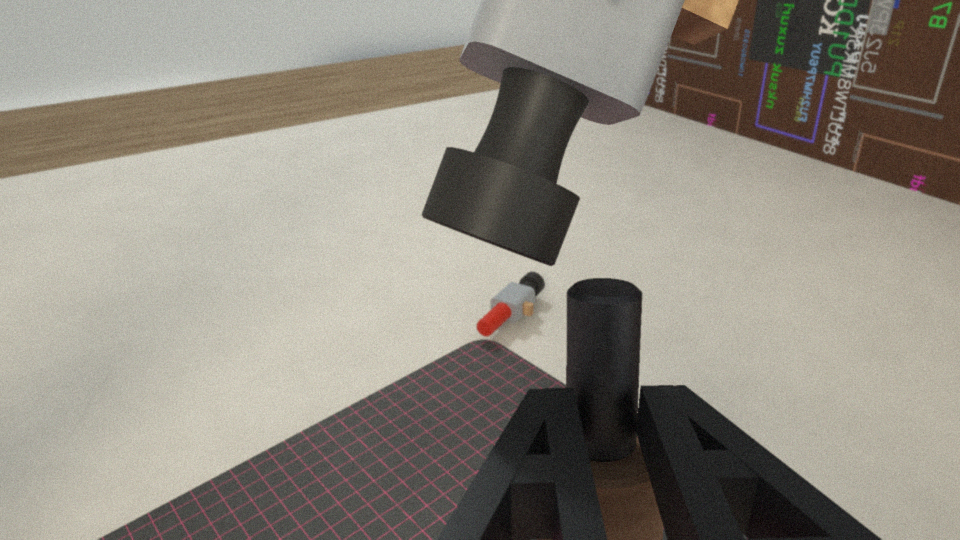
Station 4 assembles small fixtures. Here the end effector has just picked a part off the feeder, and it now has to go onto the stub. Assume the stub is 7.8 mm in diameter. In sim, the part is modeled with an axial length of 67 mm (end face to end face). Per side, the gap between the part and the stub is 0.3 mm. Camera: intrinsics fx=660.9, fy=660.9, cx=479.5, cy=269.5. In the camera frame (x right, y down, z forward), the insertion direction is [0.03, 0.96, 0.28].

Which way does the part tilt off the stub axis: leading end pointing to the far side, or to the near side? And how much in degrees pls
15° to the near side

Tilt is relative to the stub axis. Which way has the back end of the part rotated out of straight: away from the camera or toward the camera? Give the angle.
Away from the camera, 15°

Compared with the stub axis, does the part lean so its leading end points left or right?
left

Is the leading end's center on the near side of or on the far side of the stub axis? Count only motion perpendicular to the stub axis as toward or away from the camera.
far side

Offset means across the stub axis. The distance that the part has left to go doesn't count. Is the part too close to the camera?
No.
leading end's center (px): [487, 241]
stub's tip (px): [604, 287]
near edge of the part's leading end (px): [487, 243]
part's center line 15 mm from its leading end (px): [534, 116]
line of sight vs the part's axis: 89°
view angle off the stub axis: 72°
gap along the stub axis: 3 mm
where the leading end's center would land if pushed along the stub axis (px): [487, 271]
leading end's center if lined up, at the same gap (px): [605, 254]
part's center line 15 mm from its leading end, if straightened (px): [483, 105]
